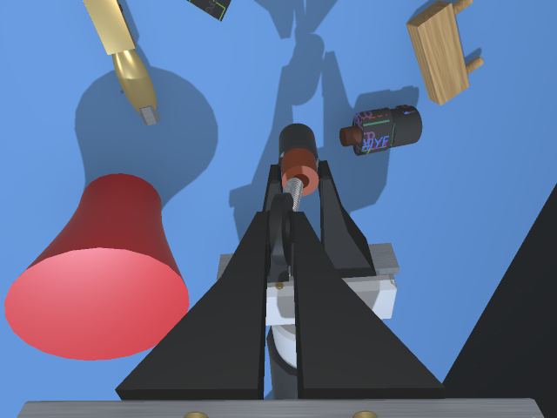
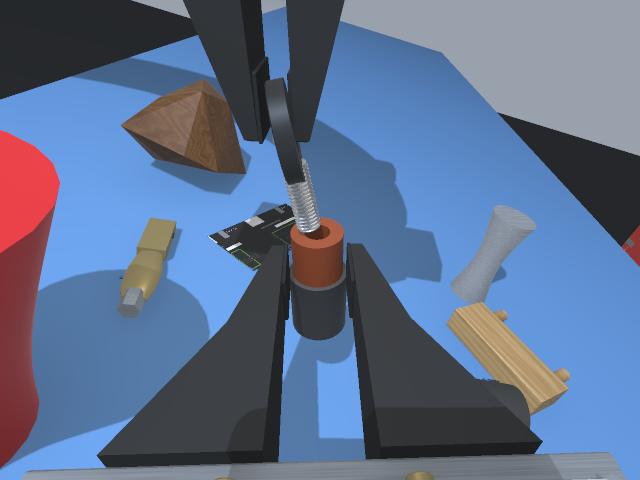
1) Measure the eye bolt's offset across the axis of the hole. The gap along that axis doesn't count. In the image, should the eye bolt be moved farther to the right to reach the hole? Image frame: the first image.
Yes
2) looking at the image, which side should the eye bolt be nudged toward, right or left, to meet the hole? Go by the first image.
right
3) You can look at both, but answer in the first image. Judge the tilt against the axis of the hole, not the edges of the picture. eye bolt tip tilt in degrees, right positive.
10
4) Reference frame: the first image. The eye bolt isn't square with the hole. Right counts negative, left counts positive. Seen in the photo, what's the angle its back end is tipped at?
10°
